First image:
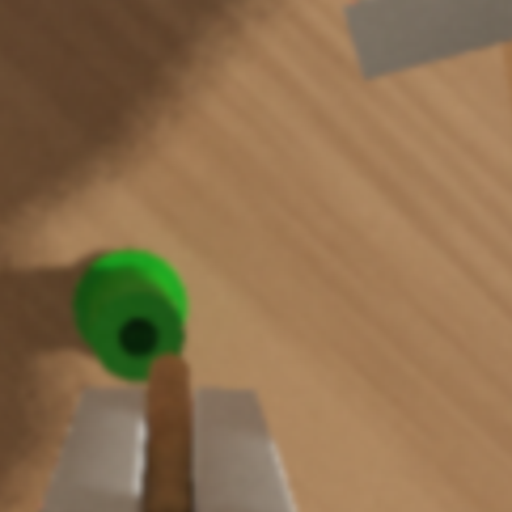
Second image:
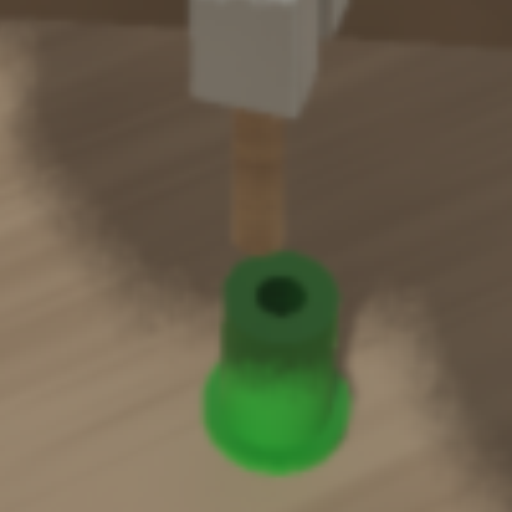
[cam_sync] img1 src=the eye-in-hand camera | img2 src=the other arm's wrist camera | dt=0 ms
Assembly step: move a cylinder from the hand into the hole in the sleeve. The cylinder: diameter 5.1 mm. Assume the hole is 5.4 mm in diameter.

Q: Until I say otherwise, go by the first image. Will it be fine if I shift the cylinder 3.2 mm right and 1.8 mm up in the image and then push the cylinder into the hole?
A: Not yet. That move goes the wrong way. Swing the cylinder's tail end 5 deg right and 3 deg up in the image, pivoting on its tip. Shift the cylinder 3.2 mm left and 1.8 mm up in the image. Then slide it straight in.
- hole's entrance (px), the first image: (138, 337)
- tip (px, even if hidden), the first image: (170, 373)
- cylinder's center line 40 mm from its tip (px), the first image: (168, 495)
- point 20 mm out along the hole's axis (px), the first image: (149, 377)
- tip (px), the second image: (258, 240)
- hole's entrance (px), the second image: (280, 295)
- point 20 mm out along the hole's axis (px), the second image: (286, 164)
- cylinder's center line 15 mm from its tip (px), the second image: (258, 126)
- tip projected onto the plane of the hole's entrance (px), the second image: (256, 314)
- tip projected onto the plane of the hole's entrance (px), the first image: (162, 350)
